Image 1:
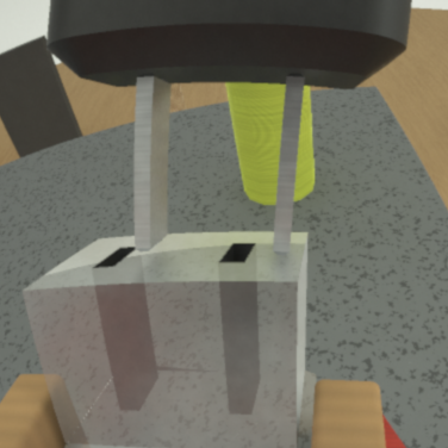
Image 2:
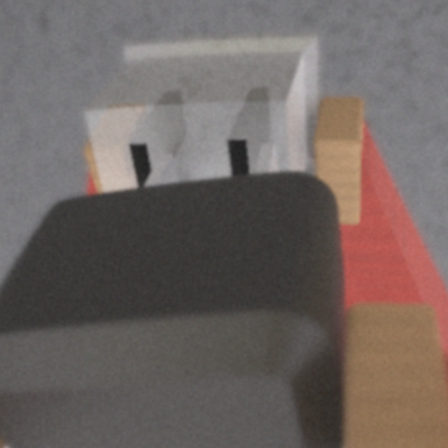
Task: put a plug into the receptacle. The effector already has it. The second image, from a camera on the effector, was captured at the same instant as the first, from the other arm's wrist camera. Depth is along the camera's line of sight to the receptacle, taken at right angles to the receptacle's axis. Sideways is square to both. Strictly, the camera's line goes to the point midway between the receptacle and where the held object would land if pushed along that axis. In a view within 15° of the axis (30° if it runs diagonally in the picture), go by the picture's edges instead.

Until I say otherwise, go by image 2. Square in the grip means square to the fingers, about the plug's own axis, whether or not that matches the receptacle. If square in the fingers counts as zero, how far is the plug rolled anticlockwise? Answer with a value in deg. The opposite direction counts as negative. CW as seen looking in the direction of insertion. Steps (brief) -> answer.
Across its tip, its midline runs from (166, 176) to (278, 164)
Square in the fingers, that would run from (165, 172) to (278, 168)
So it's rolled about 5° anticlockwise
=> 5
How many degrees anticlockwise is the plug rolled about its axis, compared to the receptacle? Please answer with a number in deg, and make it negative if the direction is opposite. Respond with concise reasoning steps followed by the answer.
Across its tip, its midline runs from (166, 176) to (278, 164)
Matched to the receptacle, that would run from (165, 172) to (278, 167)
So it's rolled about 4° anticlockwise
=> 4
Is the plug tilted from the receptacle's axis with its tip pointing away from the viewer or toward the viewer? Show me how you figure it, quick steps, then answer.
If it were straight, the plug would be seen about 32° from end-on
It's seen about 28° from end-on
Its tail end leans 32 - 28 = 4° toward the viewer, so its tip points away from the viewer
=> Away
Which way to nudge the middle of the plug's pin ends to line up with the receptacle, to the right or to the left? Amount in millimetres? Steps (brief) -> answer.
Tip at (221, 169), receptacle at (190, 166)
Gap along the axis ≈ 0.7 mm
Pushed straight in, it lands at (222, 166)
Its miss has a component of 29.9 px to the right
Scale that way ≈ 7.92 px/mm
Offset = 29.9 / 7.92 = 3.8 mm
=> Left, 3.8 mm
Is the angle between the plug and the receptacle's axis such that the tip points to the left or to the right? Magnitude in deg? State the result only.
Left, 1 degree
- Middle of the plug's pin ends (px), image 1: (215, 245)
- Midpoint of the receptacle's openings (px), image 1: (175, 253)
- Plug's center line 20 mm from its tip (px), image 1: (227, 40)
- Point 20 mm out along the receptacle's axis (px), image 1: (166, 50)
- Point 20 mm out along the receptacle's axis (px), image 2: (143, 264)
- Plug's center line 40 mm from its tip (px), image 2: (146, 411)
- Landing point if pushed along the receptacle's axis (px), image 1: (216, 252)
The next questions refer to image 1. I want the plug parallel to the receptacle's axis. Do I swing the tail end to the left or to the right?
Left
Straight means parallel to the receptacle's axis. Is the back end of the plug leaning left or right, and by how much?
Right, 4°
